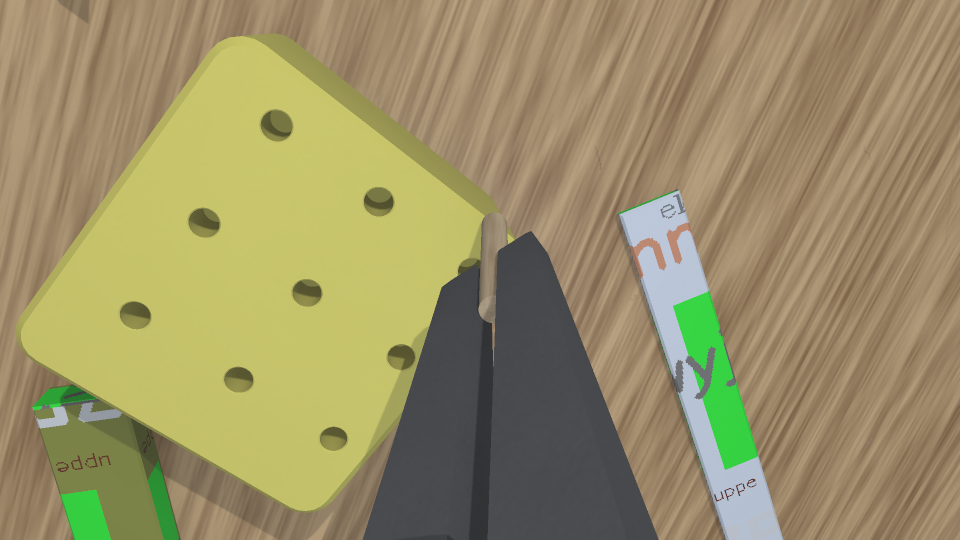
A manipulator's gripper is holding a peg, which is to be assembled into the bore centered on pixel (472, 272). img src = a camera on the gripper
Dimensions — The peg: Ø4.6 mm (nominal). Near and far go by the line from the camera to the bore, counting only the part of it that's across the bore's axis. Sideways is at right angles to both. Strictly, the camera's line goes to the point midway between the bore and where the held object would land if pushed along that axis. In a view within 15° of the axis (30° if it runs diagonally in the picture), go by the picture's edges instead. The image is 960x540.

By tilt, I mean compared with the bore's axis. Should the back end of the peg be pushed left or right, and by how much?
Right, 10°
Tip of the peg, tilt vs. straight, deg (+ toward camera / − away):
5°
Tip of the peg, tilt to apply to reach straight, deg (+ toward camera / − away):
-5°
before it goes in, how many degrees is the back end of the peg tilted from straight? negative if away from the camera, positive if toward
-5°
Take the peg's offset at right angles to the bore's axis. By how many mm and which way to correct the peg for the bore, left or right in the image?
7 mm left
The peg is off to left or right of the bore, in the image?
Right
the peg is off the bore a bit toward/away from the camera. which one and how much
toward, 7 mm
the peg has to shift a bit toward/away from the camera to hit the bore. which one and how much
away, 7 mm
